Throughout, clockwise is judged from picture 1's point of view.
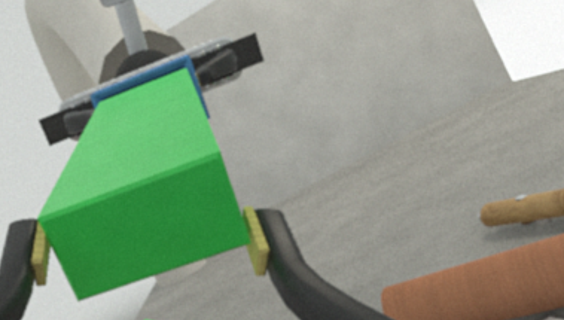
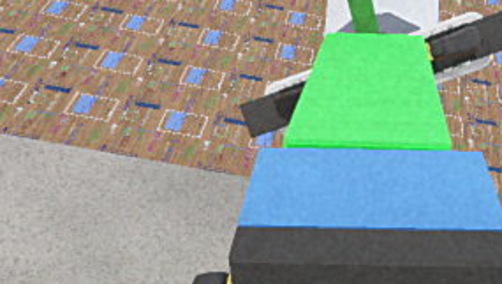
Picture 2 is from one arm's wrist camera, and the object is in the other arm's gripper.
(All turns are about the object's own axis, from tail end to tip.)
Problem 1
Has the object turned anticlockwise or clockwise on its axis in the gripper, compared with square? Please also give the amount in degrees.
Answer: anticlockwise, 20°

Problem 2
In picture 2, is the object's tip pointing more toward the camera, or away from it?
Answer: toward

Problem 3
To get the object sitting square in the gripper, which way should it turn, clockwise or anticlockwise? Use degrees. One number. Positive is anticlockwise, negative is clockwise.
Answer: -20
